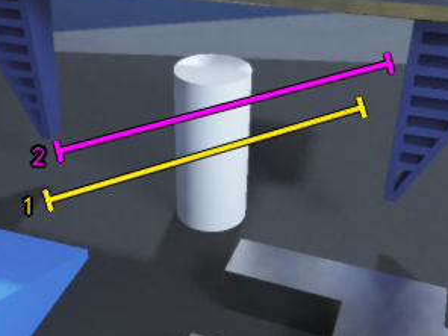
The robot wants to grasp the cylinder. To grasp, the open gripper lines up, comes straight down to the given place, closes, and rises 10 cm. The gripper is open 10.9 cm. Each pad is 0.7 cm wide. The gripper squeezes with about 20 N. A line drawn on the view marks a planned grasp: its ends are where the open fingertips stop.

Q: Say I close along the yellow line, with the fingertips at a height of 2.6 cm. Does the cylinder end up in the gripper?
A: Yes
